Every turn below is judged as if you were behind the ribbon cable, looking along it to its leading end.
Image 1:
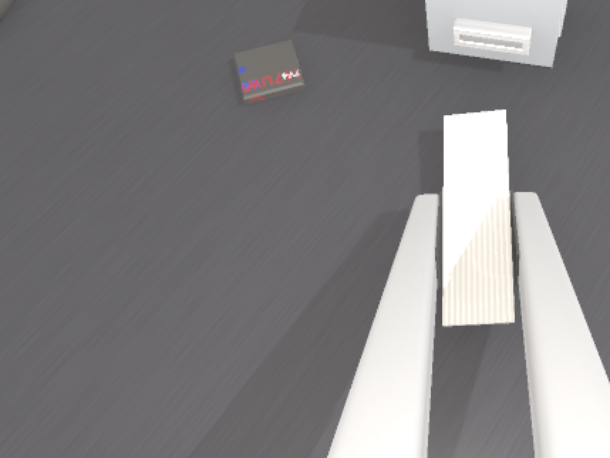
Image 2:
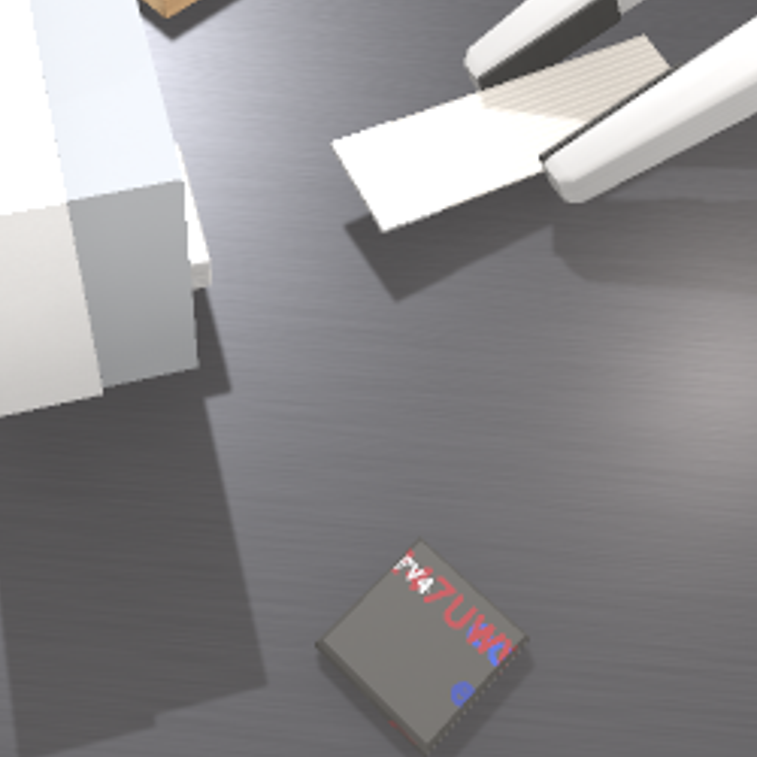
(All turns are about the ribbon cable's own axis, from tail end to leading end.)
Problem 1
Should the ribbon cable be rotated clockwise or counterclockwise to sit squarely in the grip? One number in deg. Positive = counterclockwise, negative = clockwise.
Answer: -6
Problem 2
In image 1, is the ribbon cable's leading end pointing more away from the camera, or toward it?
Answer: away
